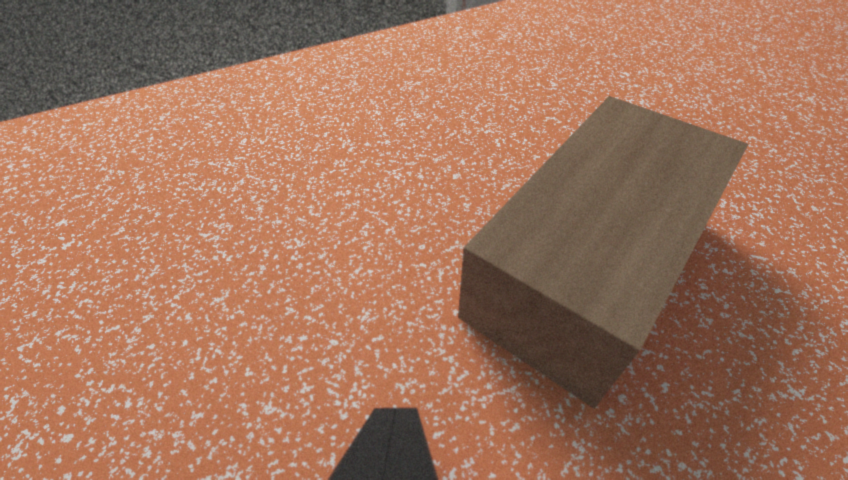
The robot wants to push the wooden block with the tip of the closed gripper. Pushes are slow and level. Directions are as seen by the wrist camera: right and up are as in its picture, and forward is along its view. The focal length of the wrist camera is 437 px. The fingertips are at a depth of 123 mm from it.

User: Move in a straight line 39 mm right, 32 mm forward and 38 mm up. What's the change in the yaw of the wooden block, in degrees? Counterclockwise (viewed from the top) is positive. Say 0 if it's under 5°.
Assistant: -7
